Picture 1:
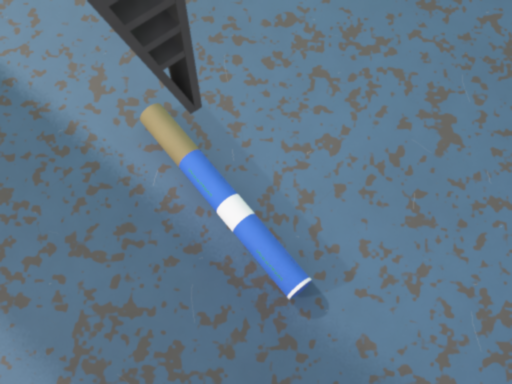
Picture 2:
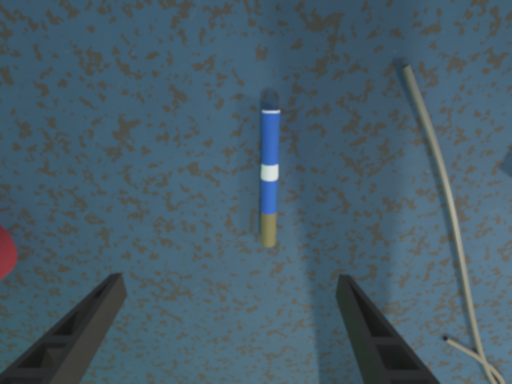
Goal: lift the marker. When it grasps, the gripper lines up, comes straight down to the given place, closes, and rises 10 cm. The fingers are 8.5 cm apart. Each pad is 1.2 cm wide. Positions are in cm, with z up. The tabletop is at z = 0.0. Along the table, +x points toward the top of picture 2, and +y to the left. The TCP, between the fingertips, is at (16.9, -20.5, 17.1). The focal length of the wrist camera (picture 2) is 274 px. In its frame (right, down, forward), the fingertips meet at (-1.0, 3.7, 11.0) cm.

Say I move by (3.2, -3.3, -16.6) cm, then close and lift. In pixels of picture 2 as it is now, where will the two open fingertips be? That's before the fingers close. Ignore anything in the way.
(235, 122) and (329, 122)

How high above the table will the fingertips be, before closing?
0.5 cm

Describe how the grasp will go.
It's held firmly, and lifts cleanly.

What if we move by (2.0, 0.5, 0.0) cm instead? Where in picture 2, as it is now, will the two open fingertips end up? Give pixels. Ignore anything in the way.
(99, 244) and (329, 245)

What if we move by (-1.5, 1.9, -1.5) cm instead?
(106, 284) and (285, 284)

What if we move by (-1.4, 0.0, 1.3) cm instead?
(117, 338) and (341, 339)
